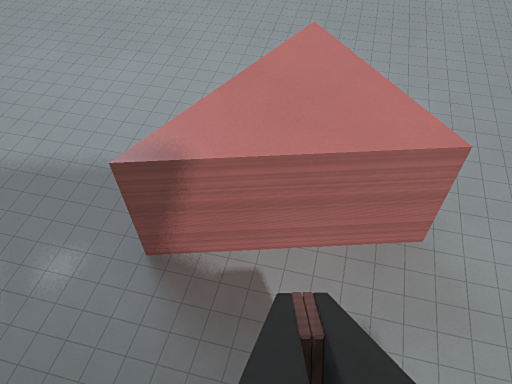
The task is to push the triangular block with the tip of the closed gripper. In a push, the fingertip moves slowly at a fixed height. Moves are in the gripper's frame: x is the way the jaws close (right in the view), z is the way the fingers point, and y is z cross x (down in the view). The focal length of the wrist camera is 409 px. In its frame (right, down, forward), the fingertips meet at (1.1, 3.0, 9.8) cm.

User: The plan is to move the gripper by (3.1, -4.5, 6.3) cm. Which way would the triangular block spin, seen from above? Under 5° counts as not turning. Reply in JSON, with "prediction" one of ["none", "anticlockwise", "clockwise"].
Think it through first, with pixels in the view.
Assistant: The push goes from (301, 315) to (370, 110).
In the view, it goes mostly up.
The center of mass is at (296, 153). Projected to the push's height, it's at (297, 149).
The push's line passes right of the center of mass.
Pushing up, right of the center of mass, turns it counterclockwise.
Answer: {"prediction": "anticlockwise"}
